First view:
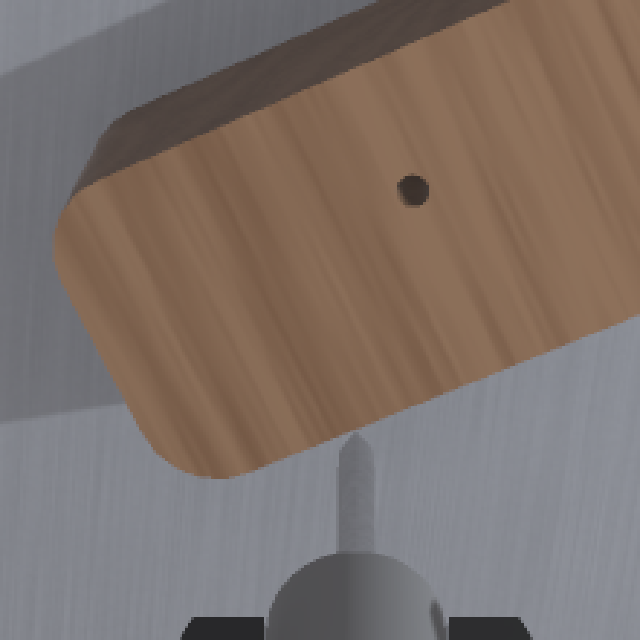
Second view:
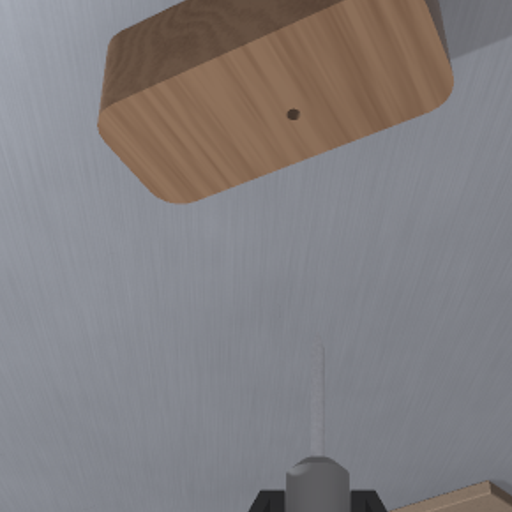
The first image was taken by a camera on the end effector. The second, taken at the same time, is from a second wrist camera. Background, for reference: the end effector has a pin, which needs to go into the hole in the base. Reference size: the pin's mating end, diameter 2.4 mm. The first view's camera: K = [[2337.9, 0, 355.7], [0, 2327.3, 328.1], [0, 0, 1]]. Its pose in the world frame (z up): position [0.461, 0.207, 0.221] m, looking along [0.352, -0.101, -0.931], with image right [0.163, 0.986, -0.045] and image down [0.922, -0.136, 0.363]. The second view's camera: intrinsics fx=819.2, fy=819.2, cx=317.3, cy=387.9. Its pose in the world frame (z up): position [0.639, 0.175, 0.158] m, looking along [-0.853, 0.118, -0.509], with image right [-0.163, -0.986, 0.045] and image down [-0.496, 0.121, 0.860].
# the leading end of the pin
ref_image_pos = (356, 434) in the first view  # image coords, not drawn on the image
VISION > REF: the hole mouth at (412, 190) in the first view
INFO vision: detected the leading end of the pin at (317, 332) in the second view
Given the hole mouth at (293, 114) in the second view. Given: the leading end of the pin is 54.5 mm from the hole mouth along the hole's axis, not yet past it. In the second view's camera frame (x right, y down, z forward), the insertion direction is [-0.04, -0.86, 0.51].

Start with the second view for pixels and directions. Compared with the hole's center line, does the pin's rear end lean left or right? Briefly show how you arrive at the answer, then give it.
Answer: Tip at (317, 332)
30 mm back along its center line: (317, 491)
If it were straight, that would be at (326, 491)
The difference has a component of 8.7 px left
At about 6.45 px/mm, that's 8.7 / 6.45 = 1.3 mm
Its rear end leans asin(1.3 / 30) = 2° that way, so its tip points right
Answer: Left
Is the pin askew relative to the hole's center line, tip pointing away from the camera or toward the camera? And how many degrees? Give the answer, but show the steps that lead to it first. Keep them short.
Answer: If it were straight, the pin would be seen about 55° from end-on
It's seen about 56° from end-on
Its rear end leans 56 - 55 = 1° away from the camera, so its tip points toward the camera
Answer: Toward, 1°
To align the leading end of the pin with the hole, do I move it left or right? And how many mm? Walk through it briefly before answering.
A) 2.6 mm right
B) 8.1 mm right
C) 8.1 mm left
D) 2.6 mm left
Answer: Tip at (317, 332), hole at (293, 114)
Gap along the axis ≈ 54.5 mm
Pushed straight in, it lands at (306, 115)
Its miss has a component of 12.3 px right
Scale that way ≈ 4.82 px/mm
Offset = 12.3 / 4.82 = 2.6 mm
Answer: D
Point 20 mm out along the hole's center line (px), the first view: (406, 266)
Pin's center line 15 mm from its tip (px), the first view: (356, 533)
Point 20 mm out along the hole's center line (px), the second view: (296, 185)
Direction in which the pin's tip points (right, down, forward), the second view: [0.00, -0.86, 0.51]
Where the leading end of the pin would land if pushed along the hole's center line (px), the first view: (383, 187)
